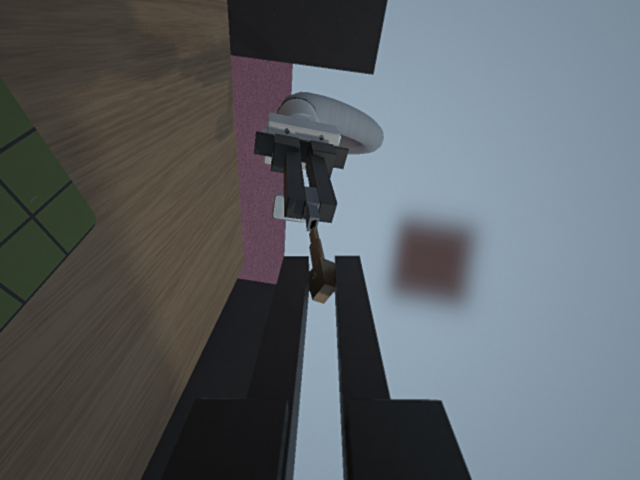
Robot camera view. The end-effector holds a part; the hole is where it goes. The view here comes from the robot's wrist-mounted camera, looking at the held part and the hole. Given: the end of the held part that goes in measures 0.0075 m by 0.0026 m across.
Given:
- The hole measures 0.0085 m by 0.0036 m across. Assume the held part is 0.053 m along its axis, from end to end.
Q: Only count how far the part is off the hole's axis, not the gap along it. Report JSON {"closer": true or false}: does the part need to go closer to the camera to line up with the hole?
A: {"closer": false}

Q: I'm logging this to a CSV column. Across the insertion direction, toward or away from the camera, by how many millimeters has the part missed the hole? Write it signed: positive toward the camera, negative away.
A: 1.3

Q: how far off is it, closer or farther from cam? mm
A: closer, 1.3 mm

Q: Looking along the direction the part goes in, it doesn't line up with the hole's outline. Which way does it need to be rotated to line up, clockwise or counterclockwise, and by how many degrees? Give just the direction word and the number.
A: counterclockwise 18

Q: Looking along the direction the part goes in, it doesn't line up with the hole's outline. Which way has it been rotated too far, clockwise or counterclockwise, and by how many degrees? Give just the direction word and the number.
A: clockwise 18
